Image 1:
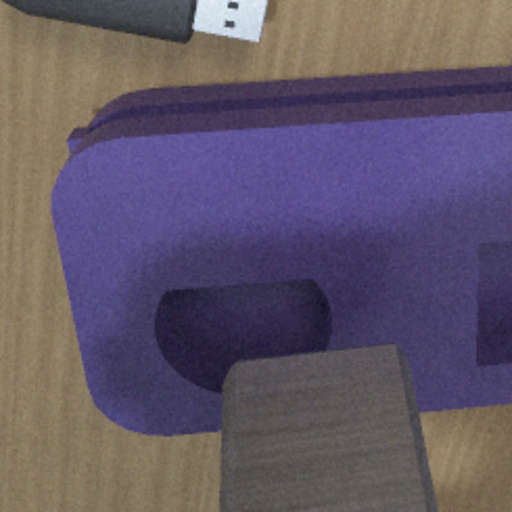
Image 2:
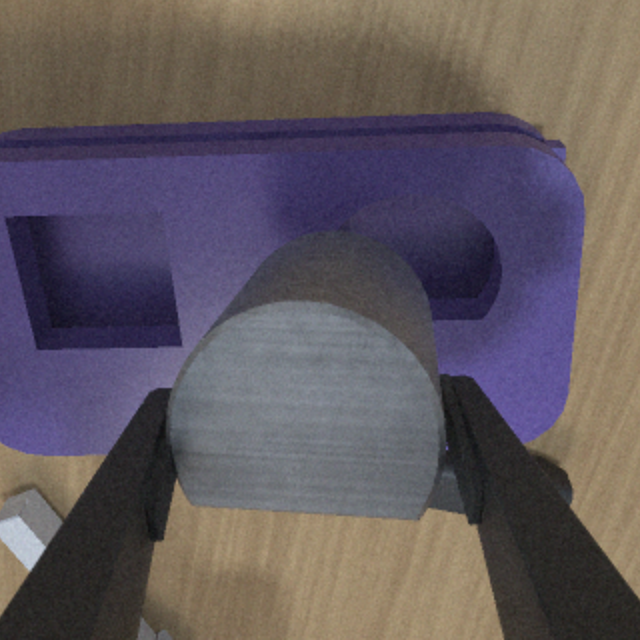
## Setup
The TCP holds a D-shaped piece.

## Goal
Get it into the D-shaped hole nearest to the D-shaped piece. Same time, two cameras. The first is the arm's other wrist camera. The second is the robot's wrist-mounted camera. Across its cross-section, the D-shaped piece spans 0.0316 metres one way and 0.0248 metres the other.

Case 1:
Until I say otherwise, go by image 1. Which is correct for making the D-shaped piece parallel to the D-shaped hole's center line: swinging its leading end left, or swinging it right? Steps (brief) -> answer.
Leading end at (317, 379)
10 mm back along its center line: (322, 440)
If it were straight, that would be at (318, 430)
The difference has a component of 5.5 px right
At about 6.37 px/mm, that's 5.5 / 6.37 = 0.9 mm
Its tail end leans asin(0.9 / 10) = 5° that way, so its leading end points left
Final answer: right
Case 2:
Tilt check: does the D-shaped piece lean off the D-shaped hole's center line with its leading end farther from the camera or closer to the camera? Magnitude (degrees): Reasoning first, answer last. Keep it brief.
Leading end at (317, 379)
10 mm back along its center line: (322, 440)
If it were straight, that would be at (318, 430)
The difference has a component of 12.1 px farther from the camera
At about 4.86 px/mm, that's 12.1 / 4.86 = 2.5 mm
Its tail end leans asin(2.5 / 10) = 14° that way, so its leading end points closer to the camera
Final answer: 14° closer
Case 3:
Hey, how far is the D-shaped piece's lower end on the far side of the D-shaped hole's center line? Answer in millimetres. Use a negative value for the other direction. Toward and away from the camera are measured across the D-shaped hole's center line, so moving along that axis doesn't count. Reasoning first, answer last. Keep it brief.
Image 1: leading end at (317, 379), D-shaped hole at (244, 327)
Image 2: leading end at (335, 323), D-shaped hole at (411, 276)
Let g be the gap along the axis, d the offset away from image 1's camera, and s the offset to the right in image 1
s ≈ 13.3 mm
In image 1 it looks 7.3 mm out along the axis: 0.67 g + 0.74 d - 0.05 s = 7.3
In image 2 it looks 6.1 mm out along the axis: 0.51 g - 0.84 d - 0.19 s = 6.1
Solving: g = 13.9 mm, d = -1.8 mm
Final answer: -1.8
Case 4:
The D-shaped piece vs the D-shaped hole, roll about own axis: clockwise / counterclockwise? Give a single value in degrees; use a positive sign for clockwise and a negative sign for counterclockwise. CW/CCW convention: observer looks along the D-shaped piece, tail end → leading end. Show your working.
Across its leading end, its midline runs from (228, 390) to (403, 368)
Matched to the D-shaped hole, that would run from (228, 391) to (403, 366)
So it's rolled about 2° clockwise
Final answer: 2
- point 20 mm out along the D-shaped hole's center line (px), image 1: (234, 418)
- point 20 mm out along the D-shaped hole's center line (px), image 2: (420, 342)
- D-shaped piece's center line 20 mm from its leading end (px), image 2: (321, 373)
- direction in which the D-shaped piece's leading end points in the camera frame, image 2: [0.10, -0.12, 0.99]
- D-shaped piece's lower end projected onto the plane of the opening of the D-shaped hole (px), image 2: (338, 279)
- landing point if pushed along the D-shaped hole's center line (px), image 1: (316, 319)
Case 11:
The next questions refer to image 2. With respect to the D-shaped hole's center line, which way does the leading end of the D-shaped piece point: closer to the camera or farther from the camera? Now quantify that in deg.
15° farther
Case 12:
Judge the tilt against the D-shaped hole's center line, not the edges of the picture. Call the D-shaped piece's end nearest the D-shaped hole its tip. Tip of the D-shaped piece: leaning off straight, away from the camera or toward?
Away
